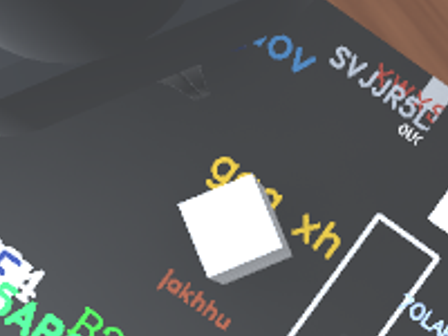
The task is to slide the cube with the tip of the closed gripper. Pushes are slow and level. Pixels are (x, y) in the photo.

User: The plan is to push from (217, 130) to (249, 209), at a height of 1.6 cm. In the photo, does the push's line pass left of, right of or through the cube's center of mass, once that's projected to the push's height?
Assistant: Right of it

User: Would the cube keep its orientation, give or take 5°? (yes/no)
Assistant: no
